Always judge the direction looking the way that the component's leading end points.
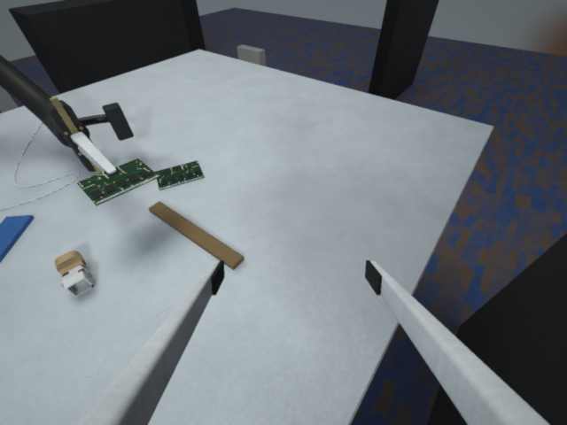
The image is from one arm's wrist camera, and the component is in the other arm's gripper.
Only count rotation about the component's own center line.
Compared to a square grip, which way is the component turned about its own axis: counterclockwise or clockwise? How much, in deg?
counterclockwise, 3.9°
